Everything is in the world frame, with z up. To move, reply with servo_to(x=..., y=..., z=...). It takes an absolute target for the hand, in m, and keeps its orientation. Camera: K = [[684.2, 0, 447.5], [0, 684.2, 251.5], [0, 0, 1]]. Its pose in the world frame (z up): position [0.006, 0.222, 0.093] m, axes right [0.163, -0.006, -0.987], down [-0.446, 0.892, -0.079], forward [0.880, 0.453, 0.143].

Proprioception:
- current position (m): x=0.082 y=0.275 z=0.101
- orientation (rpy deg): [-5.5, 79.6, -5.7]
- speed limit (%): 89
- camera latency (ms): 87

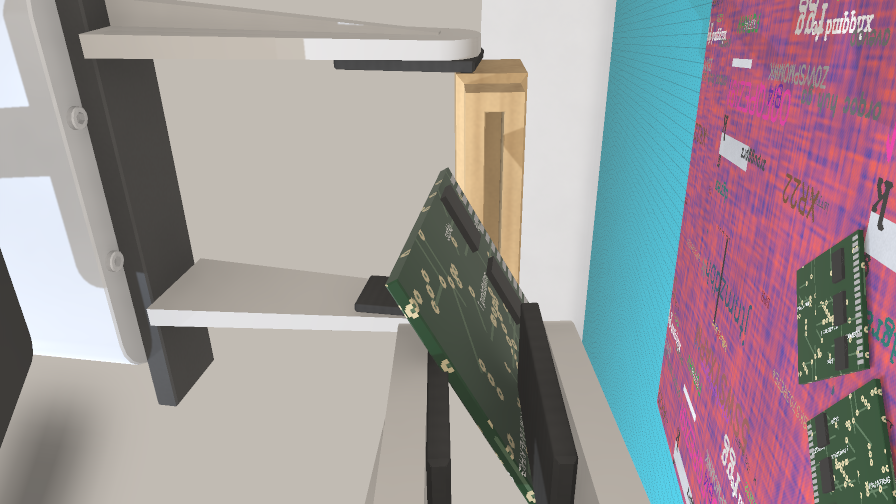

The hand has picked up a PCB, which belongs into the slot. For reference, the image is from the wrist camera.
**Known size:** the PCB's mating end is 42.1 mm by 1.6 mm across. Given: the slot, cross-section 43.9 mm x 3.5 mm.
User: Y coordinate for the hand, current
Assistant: 0.275
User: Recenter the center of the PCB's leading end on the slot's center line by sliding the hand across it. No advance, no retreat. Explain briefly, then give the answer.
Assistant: Now at x=0.082 y=0.275 z=0.101
Move by x=0.000 y=-0.003 z=0.001
x: 0.082 + 0.000 = 0.082
y: 0.275 - 0.003 = 0.272
z: 0.101 + 0.001 = 0.102
Answer: servo_to(x=0.082, y=0.272, z=0.102)
